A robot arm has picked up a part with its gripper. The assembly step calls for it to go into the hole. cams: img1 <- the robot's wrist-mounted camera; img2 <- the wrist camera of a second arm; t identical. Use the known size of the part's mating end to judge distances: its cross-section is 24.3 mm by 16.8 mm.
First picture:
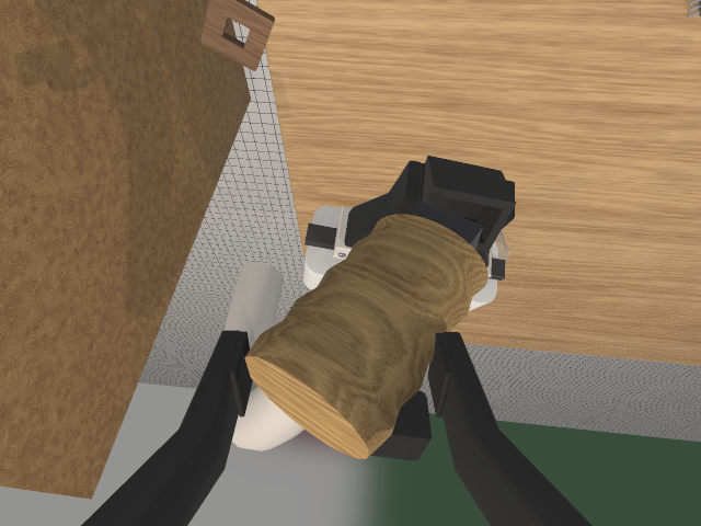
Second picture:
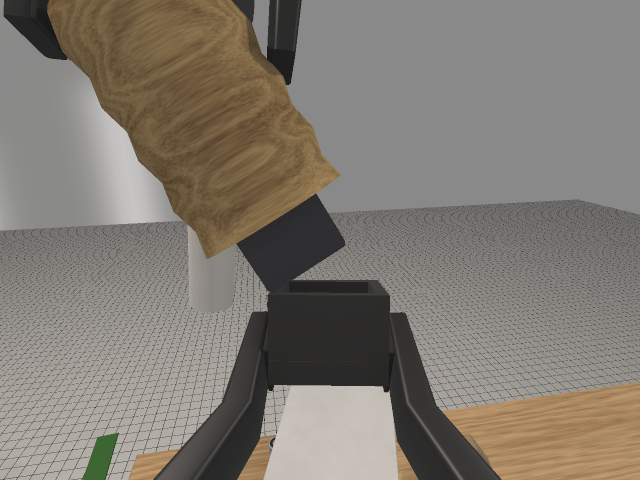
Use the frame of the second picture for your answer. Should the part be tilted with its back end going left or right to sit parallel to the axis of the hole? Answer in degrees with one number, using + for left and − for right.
-31
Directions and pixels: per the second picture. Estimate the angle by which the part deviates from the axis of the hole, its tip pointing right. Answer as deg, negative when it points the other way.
31
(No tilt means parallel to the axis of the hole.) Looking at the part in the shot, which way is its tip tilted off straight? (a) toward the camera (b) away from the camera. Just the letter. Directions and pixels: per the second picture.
b
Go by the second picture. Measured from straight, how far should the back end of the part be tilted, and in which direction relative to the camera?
8°, away from the camera
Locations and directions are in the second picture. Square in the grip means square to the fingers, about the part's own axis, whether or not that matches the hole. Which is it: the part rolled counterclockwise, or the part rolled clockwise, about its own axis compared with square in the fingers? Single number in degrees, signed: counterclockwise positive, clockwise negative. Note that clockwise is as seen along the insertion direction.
1
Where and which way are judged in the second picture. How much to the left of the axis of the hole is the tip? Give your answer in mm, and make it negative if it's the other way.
6.7
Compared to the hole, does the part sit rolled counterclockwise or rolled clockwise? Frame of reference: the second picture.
Counterclockwise
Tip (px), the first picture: (447,230)
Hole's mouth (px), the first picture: (463,221)
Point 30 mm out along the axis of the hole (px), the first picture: (477,275)
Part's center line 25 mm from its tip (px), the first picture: (415,269)
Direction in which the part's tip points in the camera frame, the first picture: [0.58, -0.57, 0.58]
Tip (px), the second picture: (305,264)
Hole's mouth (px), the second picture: (328,286)
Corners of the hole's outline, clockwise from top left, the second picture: (289,281), (368,281), (375,293), (282,292)
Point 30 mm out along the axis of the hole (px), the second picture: (328,182)
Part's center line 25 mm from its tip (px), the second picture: (257,189)
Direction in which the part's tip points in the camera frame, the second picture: [0.52, 0.84, 0.17]
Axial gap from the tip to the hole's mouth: 6.7 mm
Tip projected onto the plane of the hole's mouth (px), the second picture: (305,287)
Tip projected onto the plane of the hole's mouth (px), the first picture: (445,219)
